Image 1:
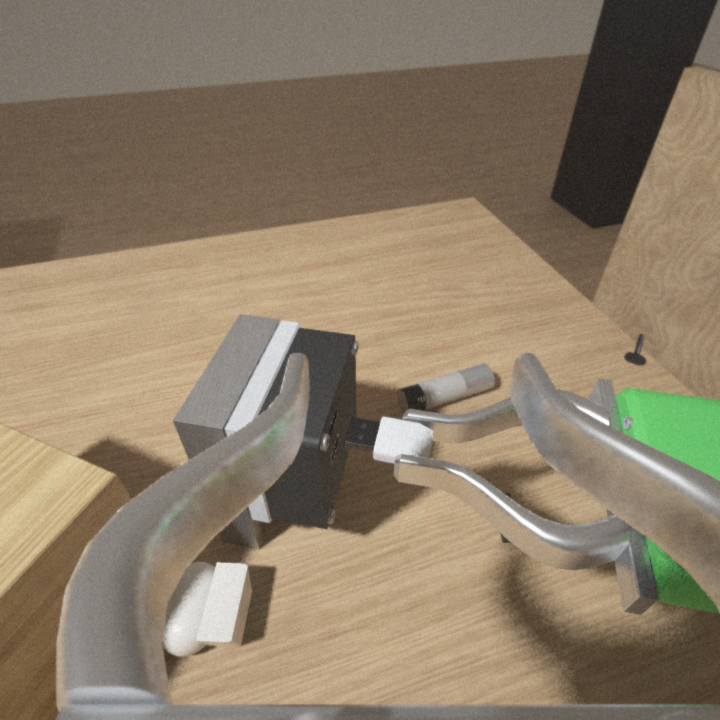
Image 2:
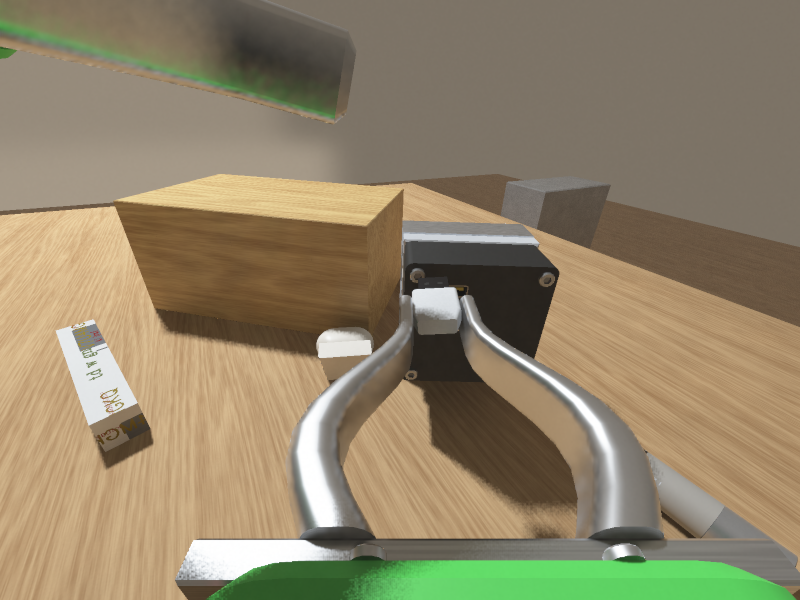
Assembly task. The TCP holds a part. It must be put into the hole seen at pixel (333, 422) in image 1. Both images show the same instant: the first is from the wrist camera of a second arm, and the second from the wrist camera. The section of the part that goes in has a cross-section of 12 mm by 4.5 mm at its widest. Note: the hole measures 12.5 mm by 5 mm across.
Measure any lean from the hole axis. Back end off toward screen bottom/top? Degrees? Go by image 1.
Toward screen bottom, 2°
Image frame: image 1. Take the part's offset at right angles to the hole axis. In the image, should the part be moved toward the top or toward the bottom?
Top
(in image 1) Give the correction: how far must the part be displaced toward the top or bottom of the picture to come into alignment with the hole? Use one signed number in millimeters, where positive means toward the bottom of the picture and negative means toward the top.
-3 mm
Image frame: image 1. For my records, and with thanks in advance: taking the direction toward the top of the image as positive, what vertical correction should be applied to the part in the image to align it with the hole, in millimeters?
+3 mm
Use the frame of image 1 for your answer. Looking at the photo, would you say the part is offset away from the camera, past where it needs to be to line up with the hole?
No
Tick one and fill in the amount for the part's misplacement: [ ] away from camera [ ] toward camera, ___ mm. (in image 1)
Toward camera, 14 mm
